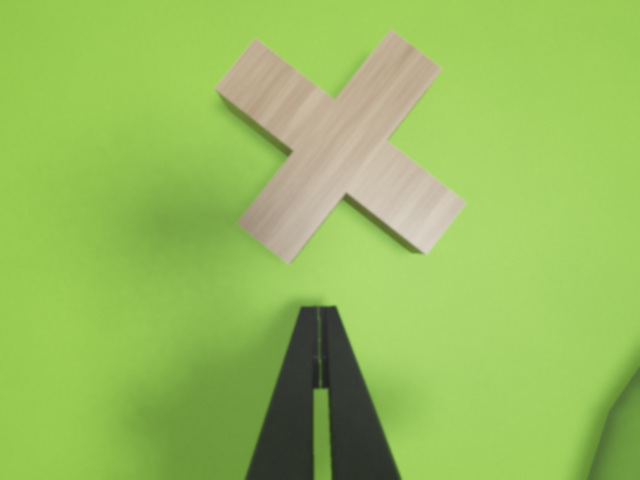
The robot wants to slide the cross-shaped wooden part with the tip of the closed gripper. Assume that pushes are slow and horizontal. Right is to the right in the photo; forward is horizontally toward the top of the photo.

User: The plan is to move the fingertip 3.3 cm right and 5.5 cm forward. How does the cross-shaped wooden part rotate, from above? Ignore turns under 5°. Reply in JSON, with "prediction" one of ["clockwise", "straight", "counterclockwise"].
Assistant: {"prediction": "counterclockwise"}

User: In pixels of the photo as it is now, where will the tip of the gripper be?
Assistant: [409, 170]

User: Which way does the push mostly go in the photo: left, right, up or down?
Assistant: up

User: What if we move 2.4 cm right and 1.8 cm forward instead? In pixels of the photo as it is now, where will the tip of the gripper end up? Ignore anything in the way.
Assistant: [385, 269]

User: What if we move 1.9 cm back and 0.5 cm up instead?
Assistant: [319, 378]

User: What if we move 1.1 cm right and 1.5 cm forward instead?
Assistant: [349, 278]
